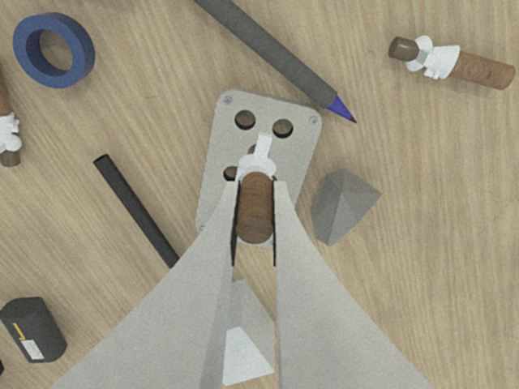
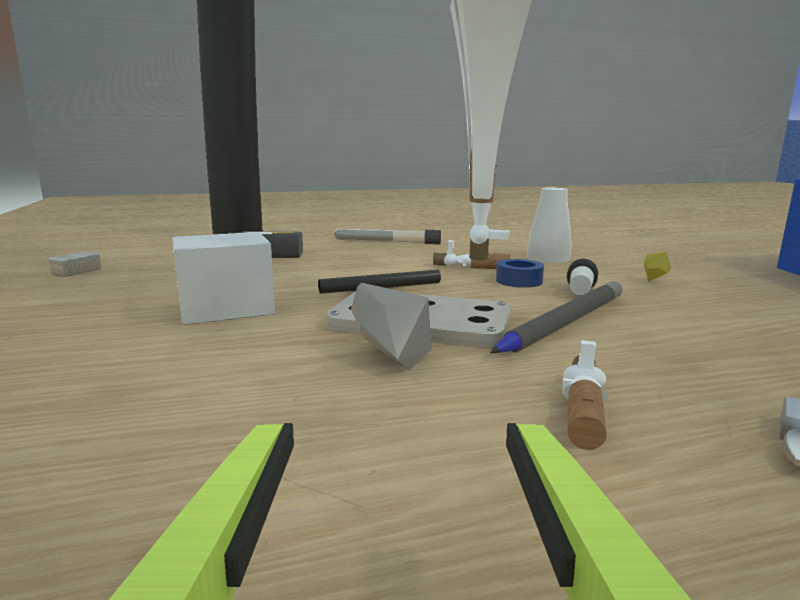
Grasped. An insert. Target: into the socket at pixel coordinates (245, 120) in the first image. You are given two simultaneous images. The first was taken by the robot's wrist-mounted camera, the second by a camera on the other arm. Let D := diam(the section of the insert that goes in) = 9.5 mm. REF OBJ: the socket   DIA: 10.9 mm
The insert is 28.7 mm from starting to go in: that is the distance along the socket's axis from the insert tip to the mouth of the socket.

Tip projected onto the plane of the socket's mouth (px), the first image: (259, 129)
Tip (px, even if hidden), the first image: (258, 153)
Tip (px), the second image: (478, 258)
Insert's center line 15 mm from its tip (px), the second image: (480, 229)
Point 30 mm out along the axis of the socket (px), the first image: (241, 144)

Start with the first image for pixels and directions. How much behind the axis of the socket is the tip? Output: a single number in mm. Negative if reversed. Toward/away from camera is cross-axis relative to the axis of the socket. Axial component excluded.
+4.1

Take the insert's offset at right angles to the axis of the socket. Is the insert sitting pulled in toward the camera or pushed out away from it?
Pushed out away from the camera, 4.1 mm.
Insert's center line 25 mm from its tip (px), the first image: (256, 180)

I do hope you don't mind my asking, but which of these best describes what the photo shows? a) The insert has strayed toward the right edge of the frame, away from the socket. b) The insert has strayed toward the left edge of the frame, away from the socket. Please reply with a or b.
a

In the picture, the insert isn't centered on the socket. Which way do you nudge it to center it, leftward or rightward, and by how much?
Leftward, 7.6 mm
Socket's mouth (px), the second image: (483, 308)
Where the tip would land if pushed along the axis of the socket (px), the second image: (475, 312)
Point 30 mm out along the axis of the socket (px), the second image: (486, 253)
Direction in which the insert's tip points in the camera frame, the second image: [-0.01, 0.96, 0.29]

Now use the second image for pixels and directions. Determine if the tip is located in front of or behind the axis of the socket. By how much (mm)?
In front, 7.6 mm

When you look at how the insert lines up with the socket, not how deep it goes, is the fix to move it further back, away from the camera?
Yes
